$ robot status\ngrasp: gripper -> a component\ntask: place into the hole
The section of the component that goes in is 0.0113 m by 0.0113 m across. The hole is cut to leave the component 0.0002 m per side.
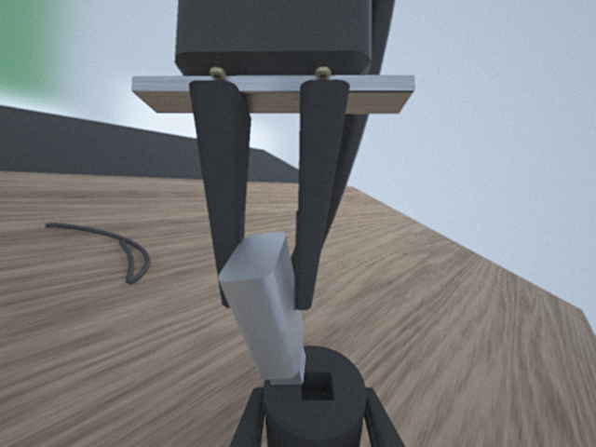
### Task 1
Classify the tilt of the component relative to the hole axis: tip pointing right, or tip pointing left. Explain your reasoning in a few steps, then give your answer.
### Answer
Tip at (289, 370)
30 mm back along its center line: (270, 305)
If it were straight, that would be at (288, 304)
The difference has a component of 17.8 px left
At about 3.06 px/mm, that's 17.8 / 3.06 = 5.8 mm
Its rear end leans asin(5.8 / 30) = 11° that way, so its tip points right
So: Right

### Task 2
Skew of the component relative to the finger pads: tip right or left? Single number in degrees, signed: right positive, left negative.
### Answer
11

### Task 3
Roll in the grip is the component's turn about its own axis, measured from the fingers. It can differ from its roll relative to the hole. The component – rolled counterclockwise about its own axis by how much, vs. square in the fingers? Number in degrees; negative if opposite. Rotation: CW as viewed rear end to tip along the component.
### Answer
-4

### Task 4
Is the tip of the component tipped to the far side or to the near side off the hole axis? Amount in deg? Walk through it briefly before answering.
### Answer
Tip at (289, 370)
30 mm back along its center line: (270, 305)
If it were straight, that would be at (288, 304)
The difference has a component of 0.6 px to the near side
At about 2.0 px/mm, that's 0.6 / 2.0 = 0.3 mm
Its rear end leans asin(0.3 / 30) = 1° that way, so its tip points to the far side
So: 1° to the far side

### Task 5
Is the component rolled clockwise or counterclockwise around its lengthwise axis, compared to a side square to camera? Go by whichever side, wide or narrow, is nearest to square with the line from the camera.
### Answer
Clockwise

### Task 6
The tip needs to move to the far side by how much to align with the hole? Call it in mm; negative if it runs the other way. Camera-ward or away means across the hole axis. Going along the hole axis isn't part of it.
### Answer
0.5

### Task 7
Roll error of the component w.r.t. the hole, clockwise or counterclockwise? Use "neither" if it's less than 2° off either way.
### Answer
Clockwise

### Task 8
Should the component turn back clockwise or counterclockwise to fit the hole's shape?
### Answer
counterclockwise
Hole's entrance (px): (316, 385)
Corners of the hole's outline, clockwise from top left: (301, 371), (330, 371), (334, 399), (301, 399)
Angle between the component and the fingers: 30°
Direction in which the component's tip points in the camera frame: [0.19, 0.90, 0.38]
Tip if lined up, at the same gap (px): (317, 370)
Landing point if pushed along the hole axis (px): (289, 385)
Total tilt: 11°
